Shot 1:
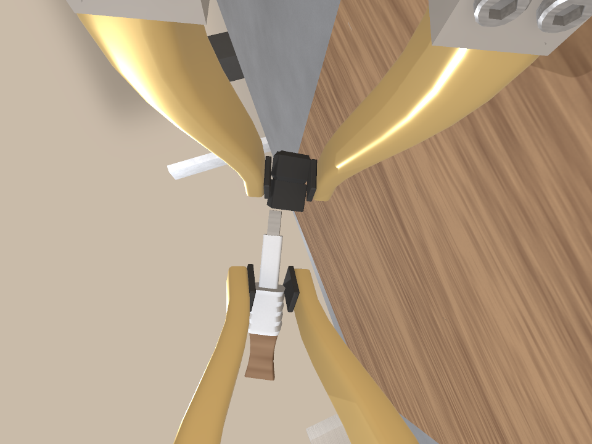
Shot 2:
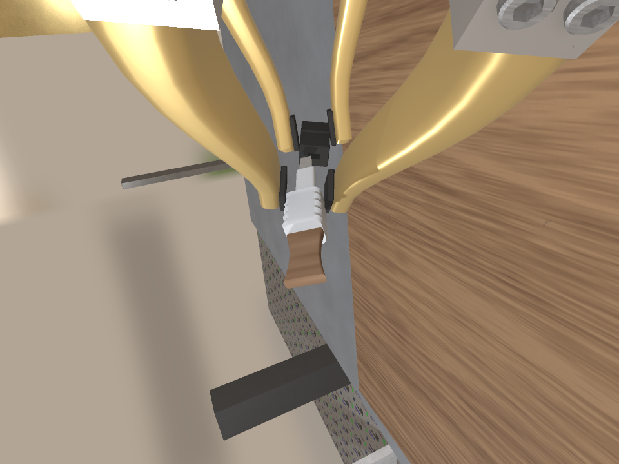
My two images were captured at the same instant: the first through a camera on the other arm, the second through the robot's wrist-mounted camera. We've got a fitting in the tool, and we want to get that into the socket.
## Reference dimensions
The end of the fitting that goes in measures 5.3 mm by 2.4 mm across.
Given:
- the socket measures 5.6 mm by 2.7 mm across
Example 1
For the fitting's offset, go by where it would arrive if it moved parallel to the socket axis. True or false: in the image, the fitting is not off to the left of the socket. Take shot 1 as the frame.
False

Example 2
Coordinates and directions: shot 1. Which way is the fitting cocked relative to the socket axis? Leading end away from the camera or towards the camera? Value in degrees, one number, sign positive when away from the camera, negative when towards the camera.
+4.1

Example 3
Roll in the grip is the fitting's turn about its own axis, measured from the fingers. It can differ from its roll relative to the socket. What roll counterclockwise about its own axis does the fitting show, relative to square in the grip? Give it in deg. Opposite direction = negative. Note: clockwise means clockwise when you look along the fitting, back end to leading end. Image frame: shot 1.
+19.3

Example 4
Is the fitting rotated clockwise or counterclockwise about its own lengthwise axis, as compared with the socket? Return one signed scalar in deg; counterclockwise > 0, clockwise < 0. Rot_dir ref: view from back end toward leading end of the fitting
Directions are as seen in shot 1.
+19.3

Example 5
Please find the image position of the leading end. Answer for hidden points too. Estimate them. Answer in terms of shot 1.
(275, 210)

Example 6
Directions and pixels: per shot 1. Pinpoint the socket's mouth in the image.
(284, 208)

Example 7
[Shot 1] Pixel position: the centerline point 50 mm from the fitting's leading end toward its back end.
(264, 322)

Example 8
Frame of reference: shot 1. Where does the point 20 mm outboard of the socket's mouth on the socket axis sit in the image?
(278, 253)

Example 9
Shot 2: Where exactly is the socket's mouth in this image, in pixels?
(313, 156)

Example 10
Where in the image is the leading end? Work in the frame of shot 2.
(306, 159)

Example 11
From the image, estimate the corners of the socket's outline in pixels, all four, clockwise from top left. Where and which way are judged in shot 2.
(308, 153), (320, 154), (319, 159), (307, 158)

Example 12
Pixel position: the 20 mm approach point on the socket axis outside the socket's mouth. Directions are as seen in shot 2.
(312, 183)

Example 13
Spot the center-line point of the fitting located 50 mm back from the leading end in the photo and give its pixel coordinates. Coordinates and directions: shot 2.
(305, 229)

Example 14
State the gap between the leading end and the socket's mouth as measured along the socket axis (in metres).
0.0014 m

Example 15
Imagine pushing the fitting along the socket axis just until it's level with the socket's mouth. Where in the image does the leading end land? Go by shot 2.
(306, 157)

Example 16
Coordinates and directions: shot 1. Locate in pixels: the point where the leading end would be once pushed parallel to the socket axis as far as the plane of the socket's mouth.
(276, 207)
